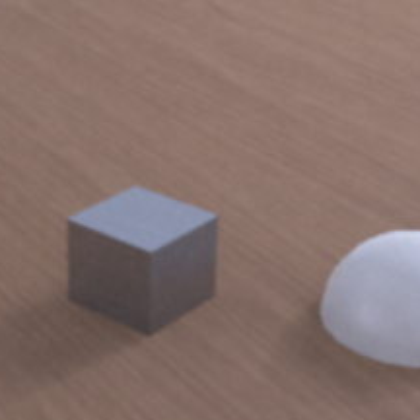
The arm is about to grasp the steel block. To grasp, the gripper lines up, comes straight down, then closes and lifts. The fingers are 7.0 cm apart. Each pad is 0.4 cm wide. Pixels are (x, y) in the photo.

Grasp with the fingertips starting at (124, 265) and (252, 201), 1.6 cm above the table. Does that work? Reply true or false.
false
